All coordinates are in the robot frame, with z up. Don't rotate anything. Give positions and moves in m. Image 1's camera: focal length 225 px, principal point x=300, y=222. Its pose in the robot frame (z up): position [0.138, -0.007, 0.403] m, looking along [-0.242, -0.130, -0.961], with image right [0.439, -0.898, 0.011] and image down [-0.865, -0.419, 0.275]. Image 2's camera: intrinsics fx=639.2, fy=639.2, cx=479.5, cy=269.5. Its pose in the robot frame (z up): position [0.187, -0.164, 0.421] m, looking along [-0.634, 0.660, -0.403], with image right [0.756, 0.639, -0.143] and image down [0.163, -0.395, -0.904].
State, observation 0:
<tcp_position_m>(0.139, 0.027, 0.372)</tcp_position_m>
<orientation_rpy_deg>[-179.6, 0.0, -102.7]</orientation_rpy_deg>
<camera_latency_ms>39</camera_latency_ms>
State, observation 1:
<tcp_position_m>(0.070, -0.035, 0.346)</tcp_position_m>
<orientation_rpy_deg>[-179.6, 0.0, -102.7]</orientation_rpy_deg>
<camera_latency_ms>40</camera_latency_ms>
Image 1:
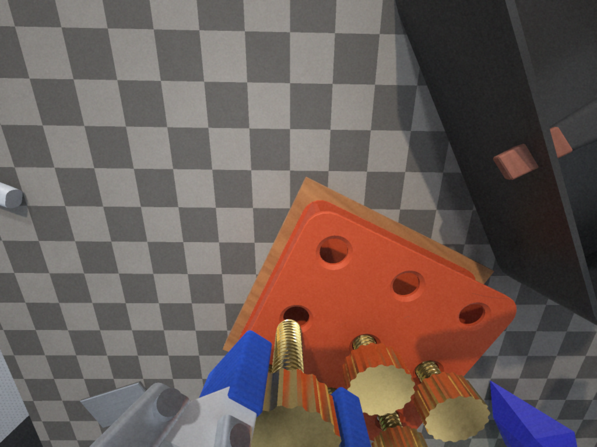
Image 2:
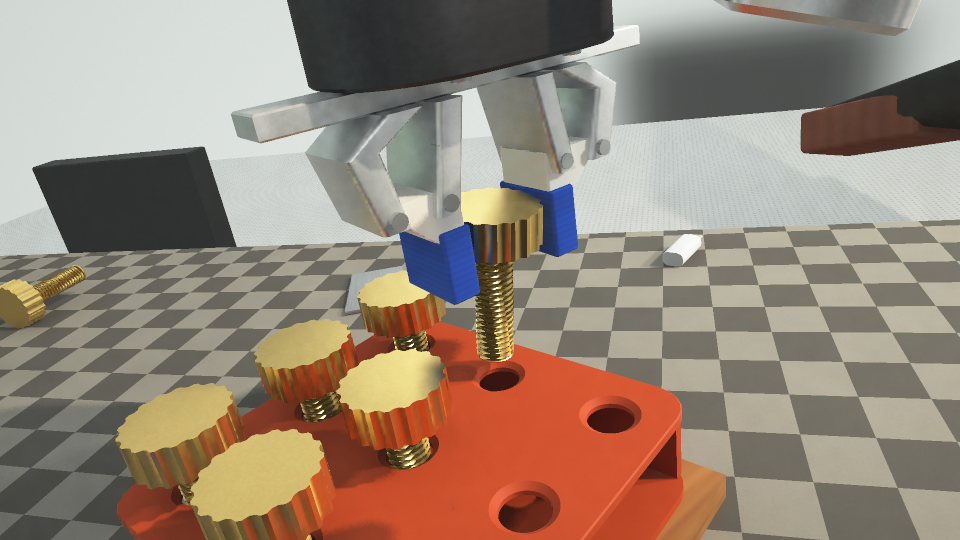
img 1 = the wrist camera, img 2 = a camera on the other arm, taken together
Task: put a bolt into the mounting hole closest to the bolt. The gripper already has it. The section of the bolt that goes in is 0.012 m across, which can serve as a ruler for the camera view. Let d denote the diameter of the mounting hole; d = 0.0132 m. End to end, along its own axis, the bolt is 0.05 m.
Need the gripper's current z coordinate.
0.346
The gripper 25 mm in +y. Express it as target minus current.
(0.000, 0.025, 0.000)
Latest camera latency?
40 ms
